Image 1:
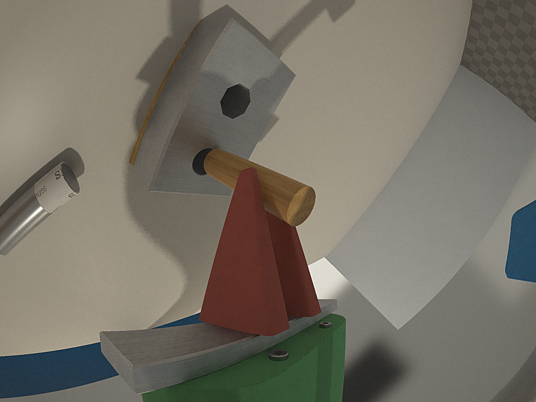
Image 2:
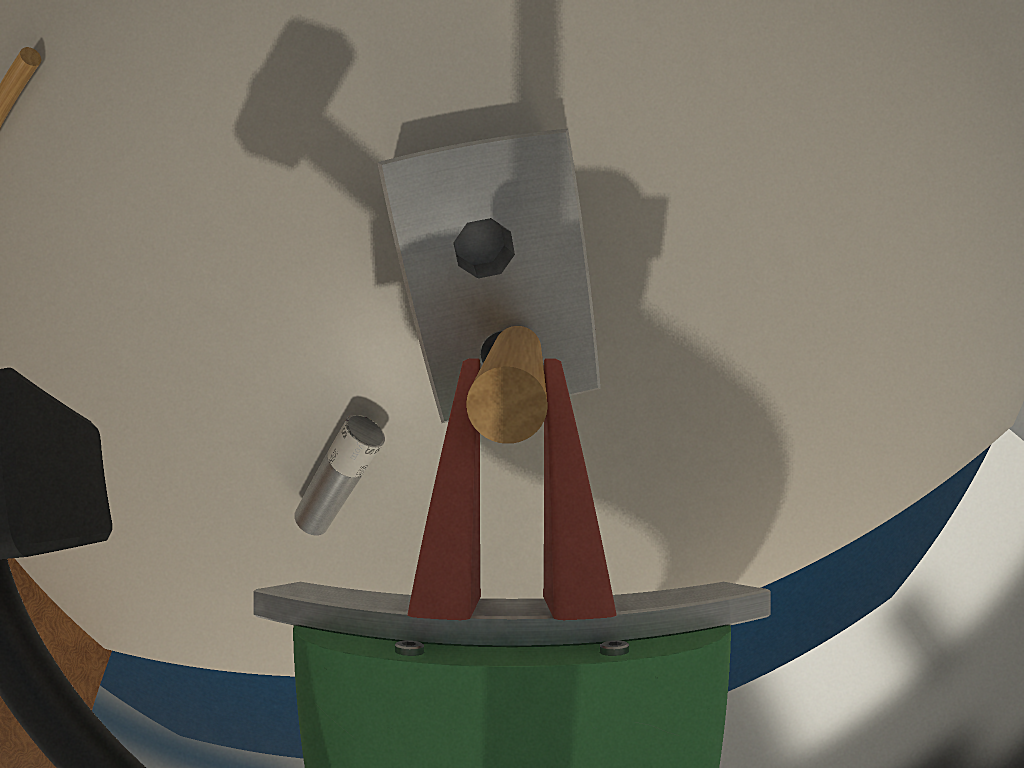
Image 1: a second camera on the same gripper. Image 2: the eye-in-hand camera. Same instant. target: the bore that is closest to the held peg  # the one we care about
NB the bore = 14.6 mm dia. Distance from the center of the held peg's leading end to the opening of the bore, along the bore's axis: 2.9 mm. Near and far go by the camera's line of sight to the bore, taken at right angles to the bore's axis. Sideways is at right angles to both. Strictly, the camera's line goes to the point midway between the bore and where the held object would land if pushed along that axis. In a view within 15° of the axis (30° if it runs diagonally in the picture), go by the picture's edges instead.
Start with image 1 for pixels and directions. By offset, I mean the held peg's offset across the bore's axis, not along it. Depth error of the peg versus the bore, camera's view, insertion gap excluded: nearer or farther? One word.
farther
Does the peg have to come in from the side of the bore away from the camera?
Yes
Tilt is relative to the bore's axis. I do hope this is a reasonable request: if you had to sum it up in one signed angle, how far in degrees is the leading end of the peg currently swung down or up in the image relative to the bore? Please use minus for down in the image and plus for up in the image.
-7°
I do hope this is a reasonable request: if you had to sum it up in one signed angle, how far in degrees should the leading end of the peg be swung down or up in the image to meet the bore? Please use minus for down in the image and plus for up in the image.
+7°
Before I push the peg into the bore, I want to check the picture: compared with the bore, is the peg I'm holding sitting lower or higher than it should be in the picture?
higher
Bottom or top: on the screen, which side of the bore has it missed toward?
top
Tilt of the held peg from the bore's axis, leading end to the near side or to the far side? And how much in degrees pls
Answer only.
12° to the far side
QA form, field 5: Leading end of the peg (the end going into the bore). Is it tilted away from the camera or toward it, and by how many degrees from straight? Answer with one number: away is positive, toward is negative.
12°
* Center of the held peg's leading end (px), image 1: (216, 162)
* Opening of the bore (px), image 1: (205, 161)
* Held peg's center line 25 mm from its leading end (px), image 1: (246, 177)
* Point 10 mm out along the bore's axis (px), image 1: (216, 171)
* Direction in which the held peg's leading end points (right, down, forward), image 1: [-0.66, -0.38, 0.65]
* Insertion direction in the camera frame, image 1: [-0.67, -0.56, 0.48]
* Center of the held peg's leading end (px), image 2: (517, 349)
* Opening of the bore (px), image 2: (504, 354)
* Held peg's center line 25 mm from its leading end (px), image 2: (514, 367)
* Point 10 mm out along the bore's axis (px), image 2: (508, 366)
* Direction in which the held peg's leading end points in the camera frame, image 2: [0.05, -0.26, 0.96]
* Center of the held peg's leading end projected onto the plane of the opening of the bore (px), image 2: (516, 345)
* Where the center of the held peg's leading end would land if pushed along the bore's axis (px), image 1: (213, 160)
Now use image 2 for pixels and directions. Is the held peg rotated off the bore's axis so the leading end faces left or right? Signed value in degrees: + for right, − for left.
6
